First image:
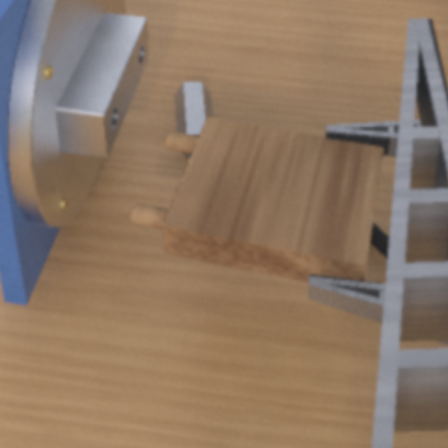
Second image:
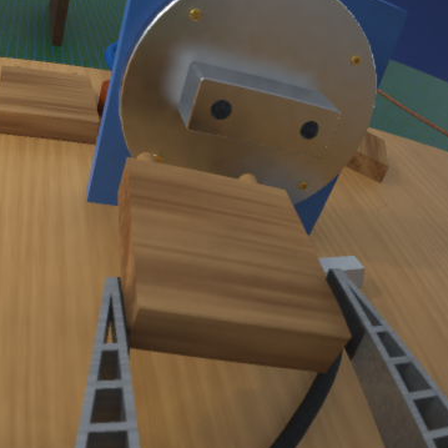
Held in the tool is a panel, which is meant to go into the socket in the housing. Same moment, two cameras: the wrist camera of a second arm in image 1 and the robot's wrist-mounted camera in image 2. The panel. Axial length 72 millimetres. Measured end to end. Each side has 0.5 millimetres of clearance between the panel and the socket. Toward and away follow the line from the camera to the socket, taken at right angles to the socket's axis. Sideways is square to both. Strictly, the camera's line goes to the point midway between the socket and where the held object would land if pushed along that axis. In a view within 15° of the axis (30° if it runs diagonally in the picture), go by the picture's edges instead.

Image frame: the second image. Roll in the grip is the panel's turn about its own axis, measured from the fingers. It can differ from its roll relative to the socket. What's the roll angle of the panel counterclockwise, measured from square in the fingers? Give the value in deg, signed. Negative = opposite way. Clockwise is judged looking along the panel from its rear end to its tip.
-11
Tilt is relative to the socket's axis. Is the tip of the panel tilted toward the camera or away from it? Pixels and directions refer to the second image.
away
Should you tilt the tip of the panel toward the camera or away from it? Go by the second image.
toward
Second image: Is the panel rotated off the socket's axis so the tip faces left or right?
Right
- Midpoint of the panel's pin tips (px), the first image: (150, 174)
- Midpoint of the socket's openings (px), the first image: (128, 84)
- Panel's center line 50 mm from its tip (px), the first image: (304, 203)
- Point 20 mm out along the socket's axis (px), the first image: (188, 92)
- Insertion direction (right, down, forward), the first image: [-0.99, -0.12, 0.08]
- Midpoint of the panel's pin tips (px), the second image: (197, 170)
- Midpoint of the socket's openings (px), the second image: (267, 120)
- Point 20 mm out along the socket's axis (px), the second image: (288, 149)
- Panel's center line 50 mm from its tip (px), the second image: (226, 275)
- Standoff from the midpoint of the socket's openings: 12.7 mm
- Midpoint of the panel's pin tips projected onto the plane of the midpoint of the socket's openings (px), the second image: (189, 150)
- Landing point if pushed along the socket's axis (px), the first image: (111, 168)
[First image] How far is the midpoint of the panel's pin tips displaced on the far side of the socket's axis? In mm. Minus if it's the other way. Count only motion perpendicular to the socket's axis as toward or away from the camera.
-5.1
